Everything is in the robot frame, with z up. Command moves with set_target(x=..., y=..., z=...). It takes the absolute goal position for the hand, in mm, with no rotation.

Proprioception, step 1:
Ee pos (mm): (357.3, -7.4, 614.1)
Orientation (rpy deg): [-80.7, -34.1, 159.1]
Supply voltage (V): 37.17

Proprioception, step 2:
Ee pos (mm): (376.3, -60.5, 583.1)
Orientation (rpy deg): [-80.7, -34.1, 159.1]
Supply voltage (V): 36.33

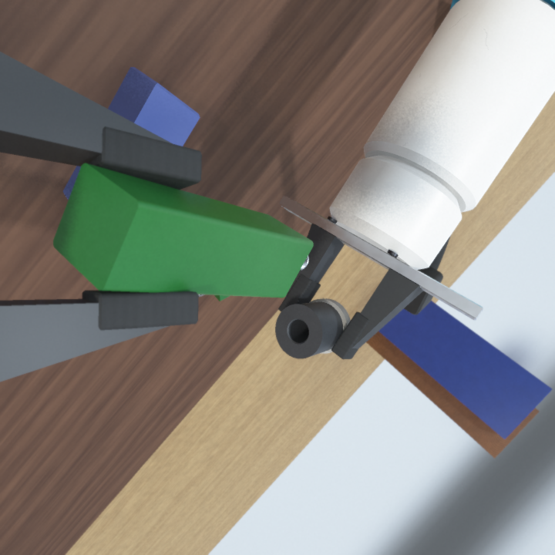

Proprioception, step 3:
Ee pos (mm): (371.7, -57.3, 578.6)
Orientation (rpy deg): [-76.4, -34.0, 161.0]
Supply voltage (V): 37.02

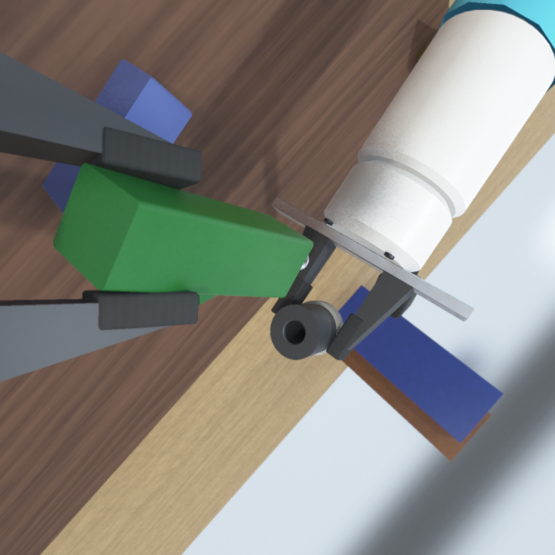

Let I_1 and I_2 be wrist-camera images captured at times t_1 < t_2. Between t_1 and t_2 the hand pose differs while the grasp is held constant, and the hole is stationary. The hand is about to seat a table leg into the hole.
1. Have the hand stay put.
set_target(x=371.7, y=-57.3, z=578.6)
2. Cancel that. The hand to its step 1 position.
set_target(x=357.3, y=-7.4, z=614.1)
